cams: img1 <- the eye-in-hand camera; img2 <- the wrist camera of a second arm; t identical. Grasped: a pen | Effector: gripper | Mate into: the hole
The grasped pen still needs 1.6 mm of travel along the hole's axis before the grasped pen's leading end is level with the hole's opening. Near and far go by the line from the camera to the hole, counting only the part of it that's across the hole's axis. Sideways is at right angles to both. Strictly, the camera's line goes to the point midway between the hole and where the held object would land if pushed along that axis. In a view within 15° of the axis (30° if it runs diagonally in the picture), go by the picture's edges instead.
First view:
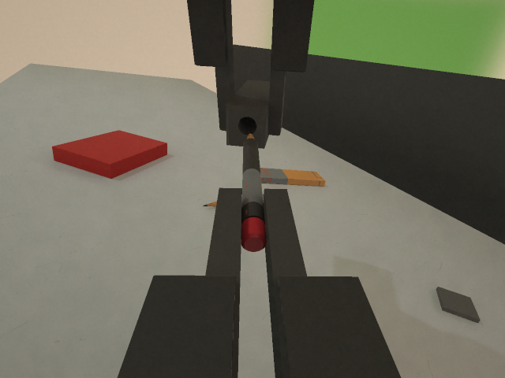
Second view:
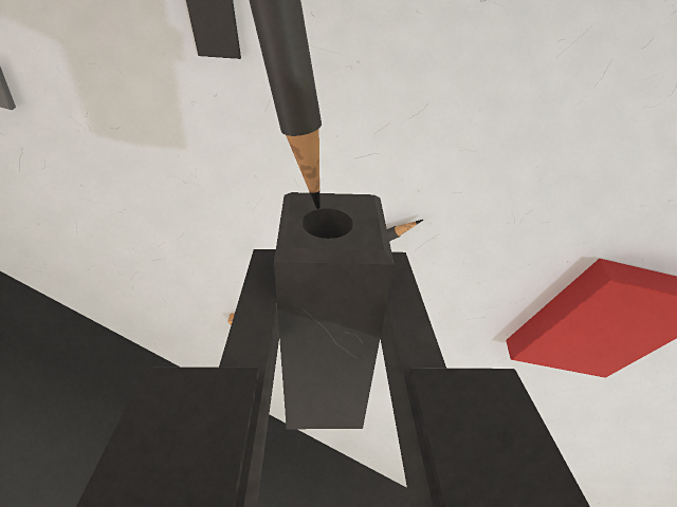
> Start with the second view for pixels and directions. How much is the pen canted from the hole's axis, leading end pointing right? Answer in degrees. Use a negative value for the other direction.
10.7

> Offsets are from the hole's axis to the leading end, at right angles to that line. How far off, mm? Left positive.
2 mm

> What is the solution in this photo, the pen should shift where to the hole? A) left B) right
B

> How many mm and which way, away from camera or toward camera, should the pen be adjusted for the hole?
3 mm toward the camera.

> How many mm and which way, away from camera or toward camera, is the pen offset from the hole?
3 mm away from the camera.

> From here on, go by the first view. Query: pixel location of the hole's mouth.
(247, 126)

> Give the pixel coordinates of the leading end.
(250, 132)

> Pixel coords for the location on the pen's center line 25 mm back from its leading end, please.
(250, 150)

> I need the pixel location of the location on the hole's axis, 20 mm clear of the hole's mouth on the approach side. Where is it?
(240, 139)

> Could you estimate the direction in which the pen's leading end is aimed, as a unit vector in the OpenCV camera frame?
[-0.02, -0.52, 0.85]

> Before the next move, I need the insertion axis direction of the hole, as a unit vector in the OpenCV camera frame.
[0.17, -0.52, 0.83]

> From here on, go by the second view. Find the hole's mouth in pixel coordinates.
(327, 222)

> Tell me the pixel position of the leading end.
(318, 207)

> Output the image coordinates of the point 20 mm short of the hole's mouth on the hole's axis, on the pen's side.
(331, 131)

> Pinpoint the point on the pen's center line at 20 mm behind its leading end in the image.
(299, 117)

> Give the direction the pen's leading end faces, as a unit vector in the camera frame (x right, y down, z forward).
[0.14, 0.74, 0.65]

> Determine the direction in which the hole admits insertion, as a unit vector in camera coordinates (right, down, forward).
[-0.05, 0.77, 0.64]

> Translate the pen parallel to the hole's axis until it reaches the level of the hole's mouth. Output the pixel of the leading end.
(318, 214)

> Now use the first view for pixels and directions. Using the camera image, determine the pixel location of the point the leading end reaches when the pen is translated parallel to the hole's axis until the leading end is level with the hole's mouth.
(250, 131)

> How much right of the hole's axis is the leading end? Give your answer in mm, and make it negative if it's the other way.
3

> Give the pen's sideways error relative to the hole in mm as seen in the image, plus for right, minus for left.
+3 mm

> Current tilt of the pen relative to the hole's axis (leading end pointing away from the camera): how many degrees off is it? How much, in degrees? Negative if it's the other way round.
5.5
